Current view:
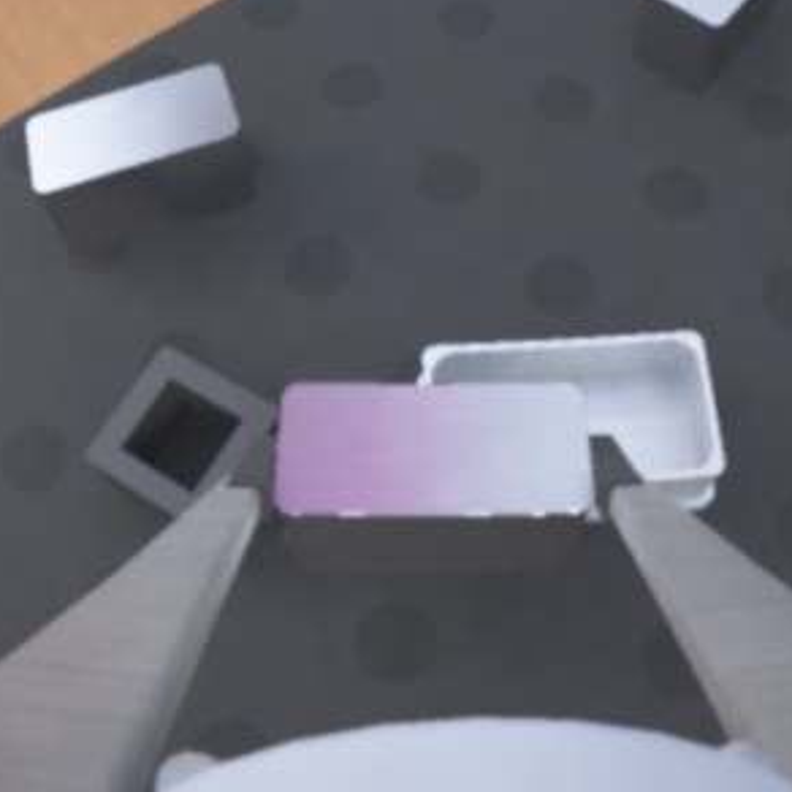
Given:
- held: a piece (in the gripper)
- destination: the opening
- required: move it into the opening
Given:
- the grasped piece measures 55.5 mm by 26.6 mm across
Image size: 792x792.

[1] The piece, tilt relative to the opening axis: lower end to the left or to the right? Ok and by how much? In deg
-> 0°
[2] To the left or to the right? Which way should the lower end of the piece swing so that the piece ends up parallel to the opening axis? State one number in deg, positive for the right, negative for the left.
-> 0
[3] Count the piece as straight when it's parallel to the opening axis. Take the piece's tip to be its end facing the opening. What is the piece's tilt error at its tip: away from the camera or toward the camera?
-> The tip is off by 7° toward the camera.
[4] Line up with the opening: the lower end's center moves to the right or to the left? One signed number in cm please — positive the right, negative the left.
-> 2.6
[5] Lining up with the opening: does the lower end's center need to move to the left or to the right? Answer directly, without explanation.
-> Right
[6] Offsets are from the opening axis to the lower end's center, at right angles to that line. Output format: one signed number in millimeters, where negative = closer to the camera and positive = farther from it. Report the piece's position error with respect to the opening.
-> -29
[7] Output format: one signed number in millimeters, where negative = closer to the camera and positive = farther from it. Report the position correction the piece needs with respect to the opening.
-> 29
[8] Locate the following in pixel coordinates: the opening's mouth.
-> (572, 411)
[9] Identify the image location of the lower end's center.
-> (431, 514)
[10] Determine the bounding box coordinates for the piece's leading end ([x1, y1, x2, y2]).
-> [291, 454, 572, 572]
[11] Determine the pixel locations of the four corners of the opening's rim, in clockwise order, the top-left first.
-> (430, 352), (694, 337), (717, 467), (435, 487)
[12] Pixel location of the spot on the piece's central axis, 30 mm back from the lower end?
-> (434, 448)
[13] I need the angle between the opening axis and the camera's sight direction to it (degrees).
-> 24°
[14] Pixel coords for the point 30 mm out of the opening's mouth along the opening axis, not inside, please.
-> (589, 351)
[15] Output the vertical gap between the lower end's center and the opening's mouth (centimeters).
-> 0.4 cm
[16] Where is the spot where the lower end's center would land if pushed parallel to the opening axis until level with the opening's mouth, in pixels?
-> (432, 519)
